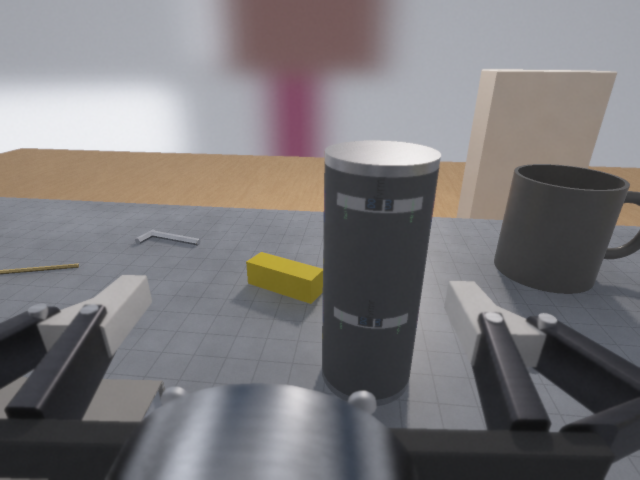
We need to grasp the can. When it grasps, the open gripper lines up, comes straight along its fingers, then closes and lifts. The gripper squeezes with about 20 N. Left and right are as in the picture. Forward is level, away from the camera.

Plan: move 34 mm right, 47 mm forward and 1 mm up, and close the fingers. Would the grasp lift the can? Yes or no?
No
